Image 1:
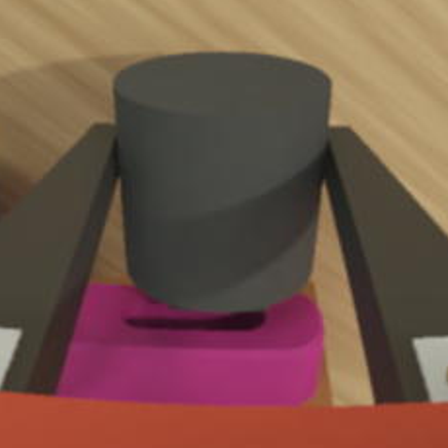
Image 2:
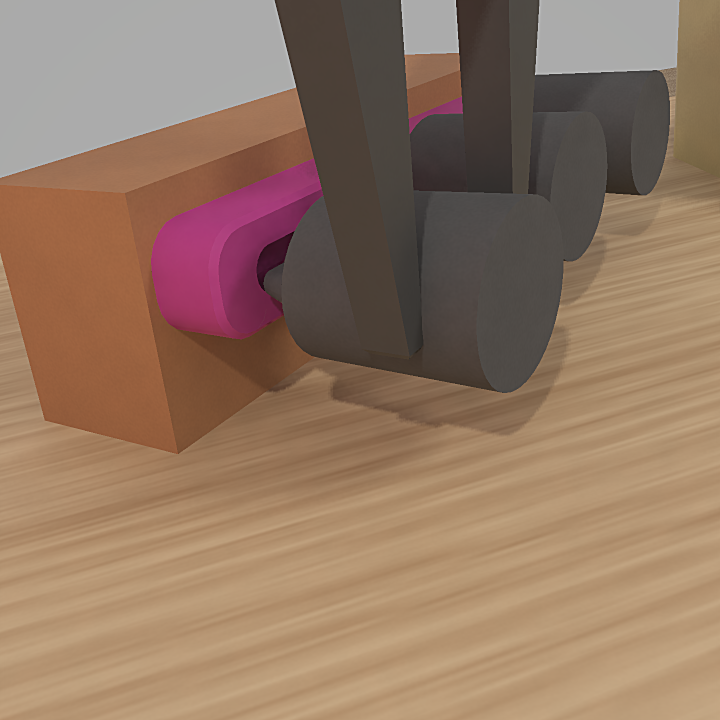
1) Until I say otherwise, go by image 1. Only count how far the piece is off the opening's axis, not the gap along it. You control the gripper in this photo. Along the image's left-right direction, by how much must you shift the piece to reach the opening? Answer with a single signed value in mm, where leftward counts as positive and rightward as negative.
+6 mm
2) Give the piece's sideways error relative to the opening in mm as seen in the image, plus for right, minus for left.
+6 mm
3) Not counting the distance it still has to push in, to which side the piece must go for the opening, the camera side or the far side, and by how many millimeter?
To the camera side, 2 mm.
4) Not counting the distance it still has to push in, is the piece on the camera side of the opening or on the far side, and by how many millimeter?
On the far side, 2 mm.
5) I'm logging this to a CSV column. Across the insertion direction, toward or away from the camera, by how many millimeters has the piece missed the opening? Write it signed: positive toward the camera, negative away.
-2
